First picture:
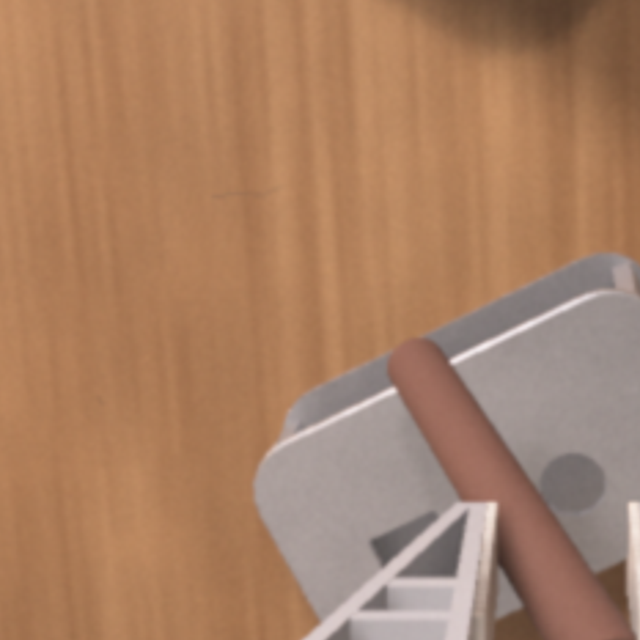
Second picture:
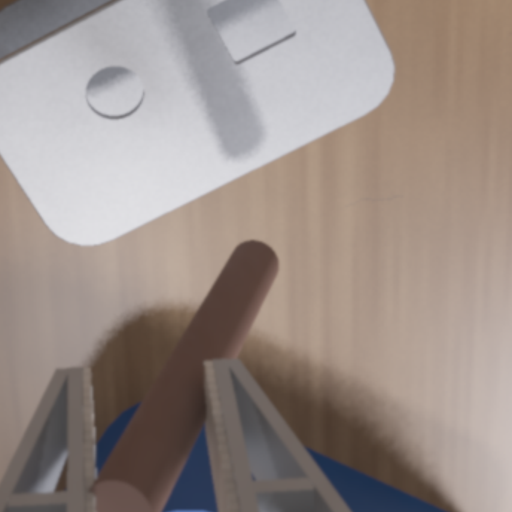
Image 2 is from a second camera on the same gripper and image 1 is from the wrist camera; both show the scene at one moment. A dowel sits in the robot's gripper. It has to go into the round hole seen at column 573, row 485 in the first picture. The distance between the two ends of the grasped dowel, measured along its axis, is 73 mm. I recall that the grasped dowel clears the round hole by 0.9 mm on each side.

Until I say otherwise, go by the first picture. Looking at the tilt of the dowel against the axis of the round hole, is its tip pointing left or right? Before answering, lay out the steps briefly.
Tip at (416, 365)
50 mm back along its center line: (534, 551)
If it were straight, that would be at (374, 491)
The difference has a component of 165.3 px right
At about 9.45 px/mm, that's 165.3 / 9.45 = 17.5 mm
Its back end leans asin(17.5 / 50) = 20° that way, so its tip points left
Final answer: left
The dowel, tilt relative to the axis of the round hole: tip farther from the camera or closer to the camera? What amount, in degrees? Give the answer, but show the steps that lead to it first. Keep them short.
Tip at (416, 365)
50 mm back along its center line: (534, 551)
If it were straight, that would be at (374, 491)
The difference has a component of 52.1 px farther from the camera
At about 8.92 px/mm, that's 52.1 / 8.92 = 5.8 mm
Its back end leans asin(5.8 / 50) = 7° that way, so its tip points closer to the camera
Final answer: 7° closer
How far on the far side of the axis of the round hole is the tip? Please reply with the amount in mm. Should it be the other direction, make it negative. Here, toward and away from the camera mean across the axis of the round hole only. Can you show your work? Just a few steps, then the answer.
The first picture: tip at (416, 365), round hole at (573, 485)
The second picture: tip at (254, 263), round hole at (114, 93)
Let g be the gap along the axis, d the offset away from the first picture's camera, and s the offset to the right in the first picture
s ≈ -24.0 mm
In the first picture it looks -16.3 mm out along the axis: 0.33 g + 0.93 d + 0.14 s = -16.3
In the second picture it looks 29.4 mm out along the axis: 0.41 g - 0.9 d - 0.16 s = 29.4
Solving: g = 17.9 mm, d = -20.3 mm
Final answer: -20.3
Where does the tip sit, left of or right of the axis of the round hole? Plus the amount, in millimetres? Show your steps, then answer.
Tip at (416, 365), round hole at (573, 485)
Gap along the axis ≈ 18.1 mm
Pushed straight in, it lands at (427, 332)
Its miss has a component of 164.0 px left
Scale that way ≈ 6.84 px/mm
Offset = 164.0 / 6.84 = 24.0 mm
Final answer: 24.0 mm left
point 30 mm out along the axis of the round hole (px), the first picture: (574, 562)
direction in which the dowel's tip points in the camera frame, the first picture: [-0.33, -0.36, 0.87]
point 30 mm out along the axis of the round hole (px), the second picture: (122, 176)
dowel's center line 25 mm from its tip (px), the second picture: (219, 327)
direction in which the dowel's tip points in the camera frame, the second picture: [0.30, -0.21, 0.93]
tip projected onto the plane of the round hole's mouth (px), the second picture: (240, 208)
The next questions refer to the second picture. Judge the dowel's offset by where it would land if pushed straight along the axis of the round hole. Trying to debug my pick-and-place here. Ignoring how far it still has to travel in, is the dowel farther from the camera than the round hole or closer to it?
Farther
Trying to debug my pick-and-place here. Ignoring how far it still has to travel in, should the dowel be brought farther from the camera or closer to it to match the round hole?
Closer
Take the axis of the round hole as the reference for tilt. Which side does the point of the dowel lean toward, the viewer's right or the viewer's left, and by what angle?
The viewer's right, 18°
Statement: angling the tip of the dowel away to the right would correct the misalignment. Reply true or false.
false
